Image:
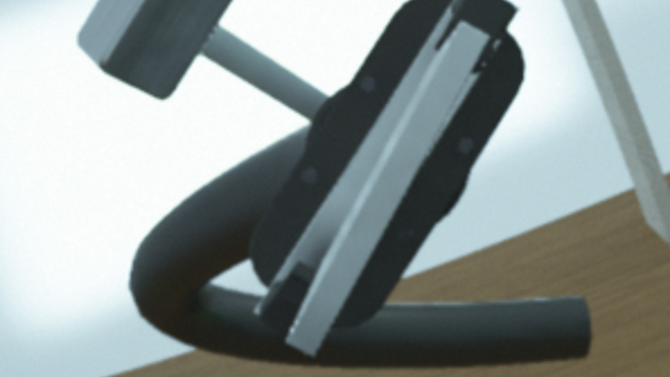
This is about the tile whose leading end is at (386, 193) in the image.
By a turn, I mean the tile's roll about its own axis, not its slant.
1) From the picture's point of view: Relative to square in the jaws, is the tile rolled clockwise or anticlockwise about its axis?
Anticlockwise
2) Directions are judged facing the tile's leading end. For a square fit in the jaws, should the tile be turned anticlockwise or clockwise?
Clockwise
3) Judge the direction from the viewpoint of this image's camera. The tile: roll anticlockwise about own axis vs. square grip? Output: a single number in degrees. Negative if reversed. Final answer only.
+4
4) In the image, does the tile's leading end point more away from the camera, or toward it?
Toward
